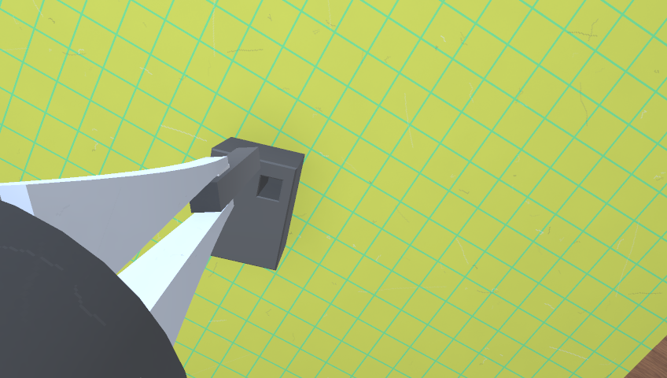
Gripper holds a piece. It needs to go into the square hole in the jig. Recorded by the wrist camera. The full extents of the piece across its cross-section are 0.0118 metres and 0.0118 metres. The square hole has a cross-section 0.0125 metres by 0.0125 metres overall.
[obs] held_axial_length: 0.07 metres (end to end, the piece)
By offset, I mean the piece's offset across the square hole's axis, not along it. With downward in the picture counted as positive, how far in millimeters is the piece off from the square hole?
-19 mm

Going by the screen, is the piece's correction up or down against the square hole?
The correction is down on the screen.

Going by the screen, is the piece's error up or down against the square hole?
The error is up on the screen.

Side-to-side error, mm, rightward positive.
-10 mm

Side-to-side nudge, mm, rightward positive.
10 mm

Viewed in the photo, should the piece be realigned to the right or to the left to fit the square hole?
Right

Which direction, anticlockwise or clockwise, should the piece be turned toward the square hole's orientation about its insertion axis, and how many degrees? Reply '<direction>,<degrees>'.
clockwise,16
